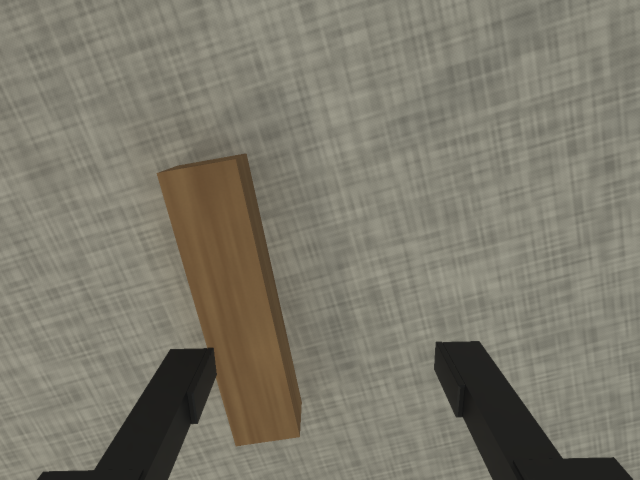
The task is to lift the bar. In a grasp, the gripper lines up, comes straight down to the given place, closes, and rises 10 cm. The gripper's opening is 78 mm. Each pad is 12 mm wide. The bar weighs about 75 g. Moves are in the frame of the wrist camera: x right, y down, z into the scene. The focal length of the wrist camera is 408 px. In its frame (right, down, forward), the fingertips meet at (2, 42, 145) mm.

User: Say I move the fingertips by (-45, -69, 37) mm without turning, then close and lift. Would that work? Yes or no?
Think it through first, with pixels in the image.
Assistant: Open fingertips: (135, 182) and (310, 177)
Their height above the table: 13 mm
Way in: clear.
The fingers overlap it by 14 mm from their tips.
Width at the pads: 34 mm
Once gripped, the pads press on it about 5° from head-on.
Weight: about 75 g
Center of mass: (240, 306), 63 mm horizontally from the middle of where it's gripped
The pads can hold that.
Answer: Yes

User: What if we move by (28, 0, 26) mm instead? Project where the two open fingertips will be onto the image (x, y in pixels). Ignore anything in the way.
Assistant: (297, 342) and (483, 337)

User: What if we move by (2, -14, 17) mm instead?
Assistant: (231, 312) and (427, 306)

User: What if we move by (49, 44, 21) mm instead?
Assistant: (348, 454) and (539, 449)
